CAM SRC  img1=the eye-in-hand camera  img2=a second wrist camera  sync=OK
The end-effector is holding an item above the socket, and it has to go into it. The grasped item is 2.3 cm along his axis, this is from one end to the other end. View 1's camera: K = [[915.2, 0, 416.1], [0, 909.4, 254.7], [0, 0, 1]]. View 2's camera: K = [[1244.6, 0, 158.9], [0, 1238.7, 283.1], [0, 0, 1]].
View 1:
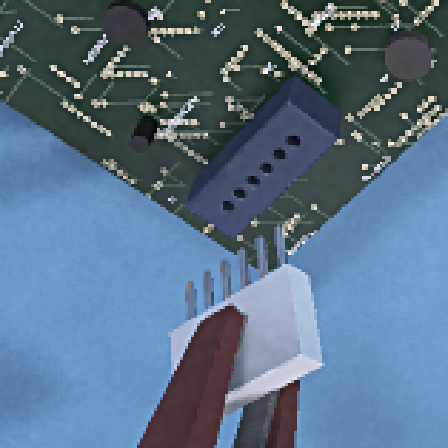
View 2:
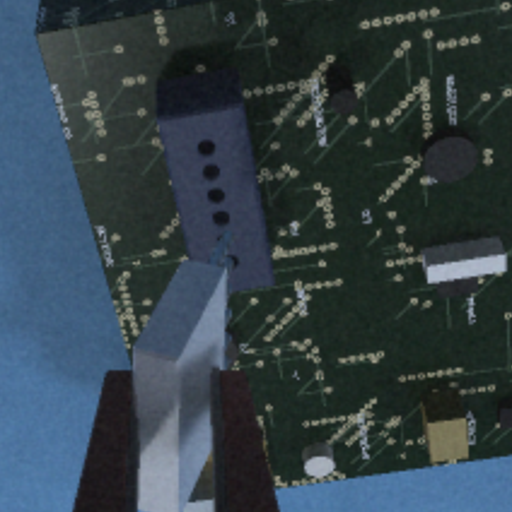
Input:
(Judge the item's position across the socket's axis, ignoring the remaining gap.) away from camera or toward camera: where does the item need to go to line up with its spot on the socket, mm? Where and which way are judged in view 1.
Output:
toward camera, 1 mm
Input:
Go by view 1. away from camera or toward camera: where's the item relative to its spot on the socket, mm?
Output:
away from camera, 1 mm
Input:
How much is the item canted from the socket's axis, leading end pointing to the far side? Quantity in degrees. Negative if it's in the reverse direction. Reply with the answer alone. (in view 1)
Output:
-13
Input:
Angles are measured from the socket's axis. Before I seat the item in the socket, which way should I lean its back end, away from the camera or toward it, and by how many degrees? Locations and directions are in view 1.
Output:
Toward the camera, by 13 degrees.
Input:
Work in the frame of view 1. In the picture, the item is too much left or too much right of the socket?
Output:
Too much left
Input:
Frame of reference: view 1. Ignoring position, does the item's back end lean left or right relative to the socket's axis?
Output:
right
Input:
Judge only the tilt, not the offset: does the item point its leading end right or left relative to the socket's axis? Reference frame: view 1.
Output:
left
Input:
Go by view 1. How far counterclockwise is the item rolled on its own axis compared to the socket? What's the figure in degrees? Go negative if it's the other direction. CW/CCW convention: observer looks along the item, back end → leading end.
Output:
-11
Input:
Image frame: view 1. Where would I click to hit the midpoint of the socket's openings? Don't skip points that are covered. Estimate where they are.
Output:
(259, 175)
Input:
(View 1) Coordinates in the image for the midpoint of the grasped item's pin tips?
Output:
(232, 256)
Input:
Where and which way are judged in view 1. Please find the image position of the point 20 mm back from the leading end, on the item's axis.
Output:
(246, 377)
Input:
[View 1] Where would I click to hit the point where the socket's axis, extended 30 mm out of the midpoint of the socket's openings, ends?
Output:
(228, 297)
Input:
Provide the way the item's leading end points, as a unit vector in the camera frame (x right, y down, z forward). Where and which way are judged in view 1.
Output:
[-0.20, -0.81, 0.56]
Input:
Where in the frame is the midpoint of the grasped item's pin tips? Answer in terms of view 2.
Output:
(226, 300)
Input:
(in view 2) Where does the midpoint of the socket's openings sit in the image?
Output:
(218, 207)
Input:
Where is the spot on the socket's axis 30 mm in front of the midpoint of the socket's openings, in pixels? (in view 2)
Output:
(232, 372)
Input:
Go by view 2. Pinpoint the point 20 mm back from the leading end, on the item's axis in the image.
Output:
(165, 421)
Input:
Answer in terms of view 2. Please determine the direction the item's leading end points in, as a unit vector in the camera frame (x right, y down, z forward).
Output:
[0.34, -0.58, 0.74]
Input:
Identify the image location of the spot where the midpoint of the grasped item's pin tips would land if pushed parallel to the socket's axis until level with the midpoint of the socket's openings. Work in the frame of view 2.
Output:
(218, 197)
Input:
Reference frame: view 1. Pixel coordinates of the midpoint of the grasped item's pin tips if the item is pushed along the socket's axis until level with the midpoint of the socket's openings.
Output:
(252, 180)
